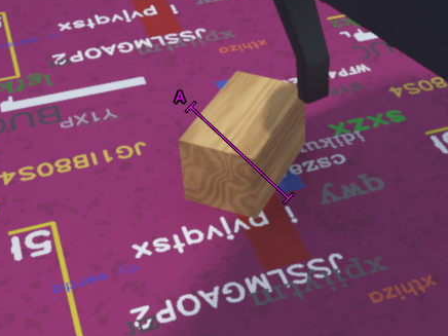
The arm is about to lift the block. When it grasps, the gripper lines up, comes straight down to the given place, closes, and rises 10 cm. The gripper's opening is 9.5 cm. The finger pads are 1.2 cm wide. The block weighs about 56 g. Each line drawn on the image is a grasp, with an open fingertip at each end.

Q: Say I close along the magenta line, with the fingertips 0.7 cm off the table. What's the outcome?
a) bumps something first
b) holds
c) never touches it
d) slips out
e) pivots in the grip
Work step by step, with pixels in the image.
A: Open fingertips: (190, 106) and (288, 198)
Way in: clear.
The fingers overlap it by 3.0 cm from their tips.
Width at the pads: 4.8 cm
Once gripped, the pads press on it about 20° from head-on.
Weight: about 56 g
Center of mass: (246, 141), 0.1 cm horizontally from the middle of where it's gripped
The pads can hold that.
Answer: b
